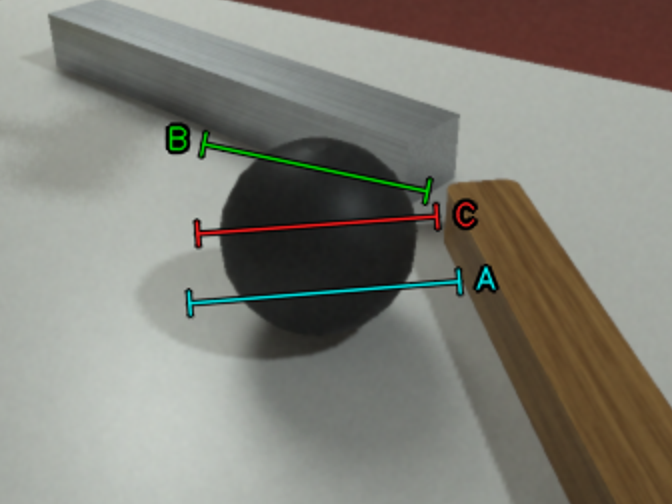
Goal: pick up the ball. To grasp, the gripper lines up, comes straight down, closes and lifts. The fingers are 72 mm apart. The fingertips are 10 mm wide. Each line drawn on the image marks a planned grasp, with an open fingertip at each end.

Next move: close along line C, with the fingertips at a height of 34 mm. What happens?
It's held firmly, and lifts cleanly.
